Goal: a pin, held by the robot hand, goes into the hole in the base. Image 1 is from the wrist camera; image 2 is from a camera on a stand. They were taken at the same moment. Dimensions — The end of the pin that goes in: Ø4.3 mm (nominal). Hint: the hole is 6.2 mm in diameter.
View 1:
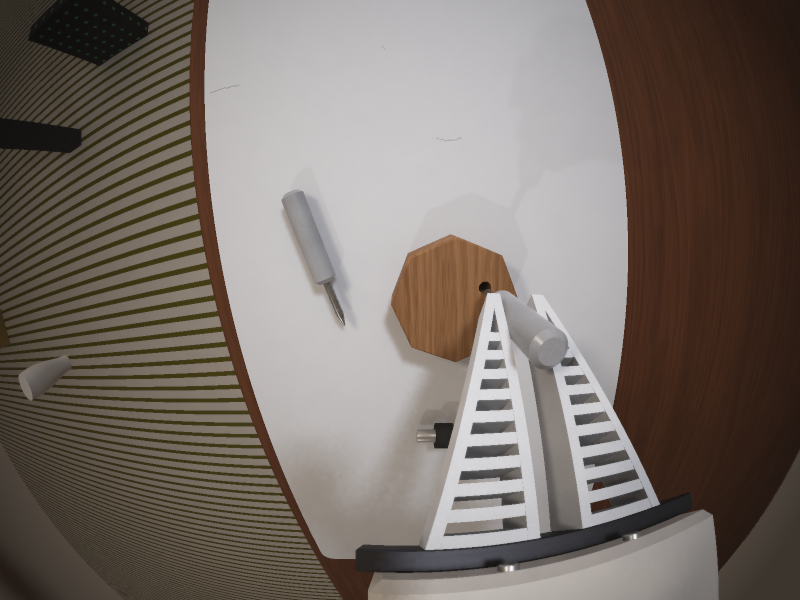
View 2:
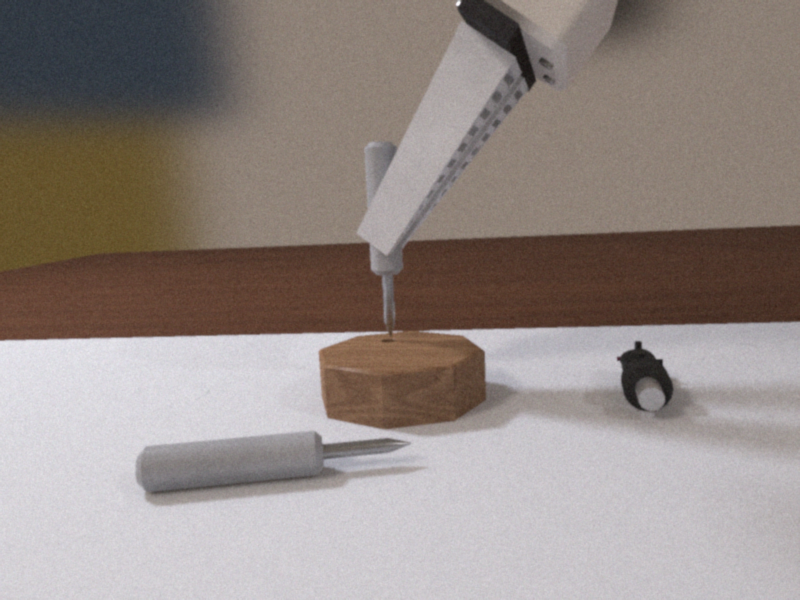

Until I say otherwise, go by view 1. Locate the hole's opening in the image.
(485, 288)
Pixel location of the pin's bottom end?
(484, 290)
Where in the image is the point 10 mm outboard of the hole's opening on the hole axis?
(490, 292)
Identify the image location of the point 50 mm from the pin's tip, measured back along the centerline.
(520, 322)
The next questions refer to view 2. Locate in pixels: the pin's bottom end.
(390, 336)
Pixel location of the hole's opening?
(389, 340)
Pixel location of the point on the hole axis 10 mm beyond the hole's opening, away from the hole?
(387, 315)
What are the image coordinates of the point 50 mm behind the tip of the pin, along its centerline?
(384, 210)
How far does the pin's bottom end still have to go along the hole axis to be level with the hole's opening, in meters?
0.0016 m
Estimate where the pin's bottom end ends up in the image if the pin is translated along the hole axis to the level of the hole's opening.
(390, 340)
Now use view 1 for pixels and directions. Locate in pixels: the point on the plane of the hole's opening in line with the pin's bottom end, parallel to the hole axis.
(483, 289)
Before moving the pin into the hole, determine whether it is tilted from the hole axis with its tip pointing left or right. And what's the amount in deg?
0°
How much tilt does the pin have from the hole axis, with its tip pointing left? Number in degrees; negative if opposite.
0
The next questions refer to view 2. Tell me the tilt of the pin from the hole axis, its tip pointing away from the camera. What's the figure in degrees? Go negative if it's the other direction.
0
